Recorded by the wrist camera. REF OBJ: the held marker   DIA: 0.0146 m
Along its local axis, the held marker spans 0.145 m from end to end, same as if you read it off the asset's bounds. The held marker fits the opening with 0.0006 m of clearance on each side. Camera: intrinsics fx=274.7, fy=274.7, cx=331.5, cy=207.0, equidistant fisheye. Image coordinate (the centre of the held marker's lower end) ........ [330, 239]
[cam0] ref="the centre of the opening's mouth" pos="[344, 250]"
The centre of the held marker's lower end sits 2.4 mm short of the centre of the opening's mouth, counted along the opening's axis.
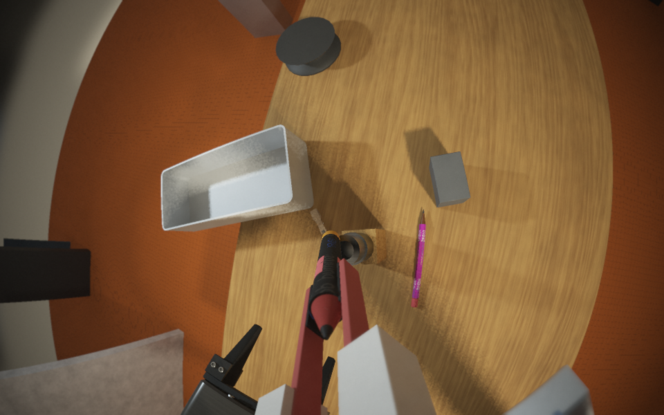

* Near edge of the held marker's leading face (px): [338, 237]
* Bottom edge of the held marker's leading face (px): [331, 246]
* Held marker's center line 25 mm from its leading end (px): [330, 246]
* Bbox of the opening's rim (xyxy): [335, 240, 353, 259]
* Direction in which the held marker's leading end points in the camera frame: [0.01, -0.10, 0.99]
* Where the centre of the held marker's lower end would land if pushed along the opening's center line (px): [331, 239]
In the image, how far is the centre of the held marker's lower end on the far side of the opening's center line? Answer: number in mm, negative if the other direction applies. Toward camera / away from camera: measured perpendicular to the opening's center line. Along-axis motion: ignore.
9.4
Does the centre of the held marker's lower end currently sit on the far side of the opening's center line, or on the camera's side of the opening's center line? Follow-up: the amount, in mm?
9.4 mm to the far side
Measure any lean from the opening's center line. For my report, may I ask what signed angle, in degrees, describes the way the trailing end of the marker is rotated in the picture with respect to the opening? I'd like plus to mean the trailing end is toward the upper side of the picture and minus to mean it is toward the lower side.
-13.5°
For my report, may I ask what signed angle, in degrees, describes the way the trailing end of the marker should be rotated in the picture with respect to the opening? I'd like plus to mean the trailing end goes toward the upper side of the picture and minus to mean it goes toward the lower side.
+13.5°
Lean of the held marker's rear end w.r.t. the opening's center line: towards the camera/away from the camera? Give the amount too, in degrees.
16.5° towards
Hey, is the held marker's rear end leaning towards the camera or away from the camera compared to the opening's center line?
Towards
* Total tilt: 21.2°
